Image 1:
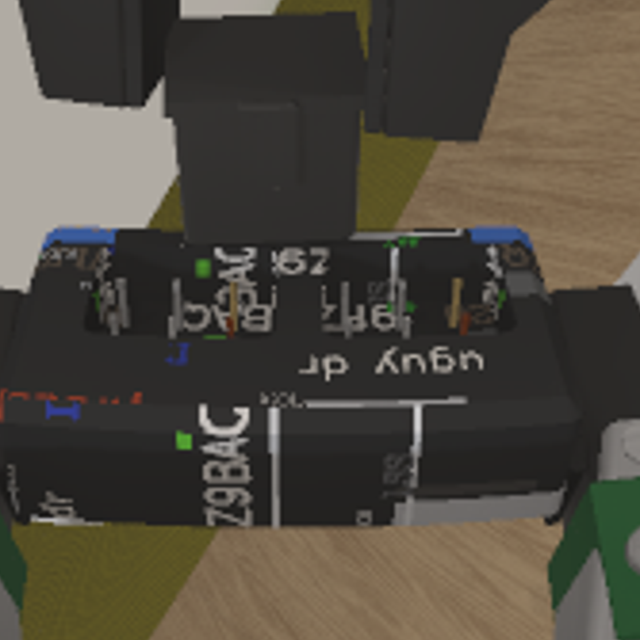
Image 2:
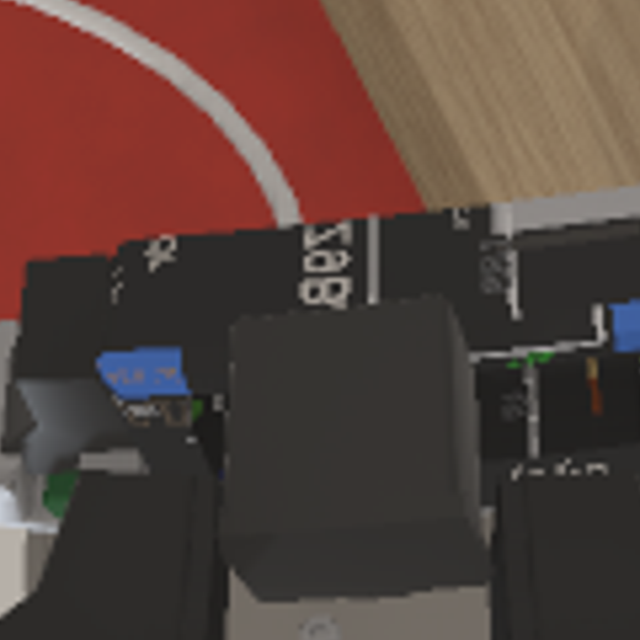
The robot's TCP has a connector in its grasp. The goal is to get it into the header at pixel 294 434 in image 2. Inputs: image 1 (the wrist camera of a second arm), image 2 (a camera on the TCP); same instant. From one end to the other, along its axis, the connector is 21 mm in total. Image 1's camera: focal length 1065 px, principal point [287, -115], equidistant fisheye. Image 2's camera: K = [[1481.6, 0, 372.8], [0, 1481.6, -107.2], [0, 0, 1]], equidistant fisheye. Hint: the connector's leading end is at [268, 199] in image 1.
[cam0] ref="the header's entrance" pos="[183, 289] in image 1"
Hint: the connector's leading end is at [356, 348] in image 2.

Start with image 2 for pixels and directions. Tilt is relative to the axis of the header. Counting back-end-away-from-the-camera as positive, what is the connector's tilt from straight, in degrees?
8.3 degrees

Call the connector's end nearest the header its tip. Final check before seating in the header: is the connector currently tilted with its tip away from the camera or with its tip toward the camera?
It is tilted with its tip 8.3° toward the camera.

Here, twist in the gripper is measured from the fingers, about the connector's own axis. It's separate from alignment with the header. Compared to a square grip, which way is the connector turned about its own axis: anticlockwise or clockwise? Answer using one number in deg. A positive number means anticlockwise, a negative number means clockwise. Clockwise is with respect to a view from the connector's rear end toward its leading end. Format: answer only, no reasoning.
13.0

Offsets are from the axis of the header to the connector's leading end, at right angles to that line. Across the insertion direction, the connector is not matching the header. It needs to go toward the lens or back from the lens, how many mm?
Back from the lens, 15.9 mm.

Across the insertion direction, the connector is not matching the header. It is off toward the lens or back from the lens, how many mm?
Toward the lens, 15.9 mm.

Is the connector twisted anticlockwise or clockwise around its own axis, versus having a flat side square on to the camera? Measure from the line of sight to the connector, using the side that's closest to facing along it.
Anticlockwise

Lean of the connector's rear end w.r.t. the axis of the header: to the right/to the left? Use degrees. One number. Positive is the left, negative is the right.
-1.3

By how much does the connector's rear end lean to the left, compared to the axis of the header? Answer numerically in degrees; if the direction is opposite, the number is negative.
-1.3

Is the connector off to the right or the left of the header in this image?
The right

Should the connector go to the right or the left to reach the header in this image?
The left

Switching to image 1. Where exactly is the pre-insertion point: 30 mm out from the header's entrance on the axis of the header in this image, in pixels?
[168, 32]

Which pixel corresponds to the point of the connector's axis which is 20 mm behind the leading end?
[264, 58]

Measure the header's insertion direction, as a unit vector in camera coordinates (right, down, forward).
[0.00, 0.95, 0.31]

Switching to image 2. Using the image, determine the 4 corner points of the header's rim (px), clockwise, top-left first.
[178, 396], [381, 380], [405, 469], [216, 482]

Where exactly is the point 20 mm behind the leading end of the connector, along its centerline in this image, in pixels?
[356, 557]

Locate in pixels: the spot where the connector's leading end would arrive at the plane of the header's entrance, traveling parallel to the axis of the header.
[356, 333]

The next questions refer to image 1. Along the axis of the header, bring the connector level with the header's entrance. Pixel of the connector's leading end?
[268, 210]

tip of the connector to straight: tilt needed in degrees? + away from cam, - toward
-8.4°

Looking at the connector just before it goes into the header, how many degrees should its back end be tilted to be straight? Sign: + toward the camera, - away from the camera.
-8.4°

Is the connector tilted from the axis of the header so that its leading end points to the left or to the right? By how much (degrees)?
Right, 1.1°
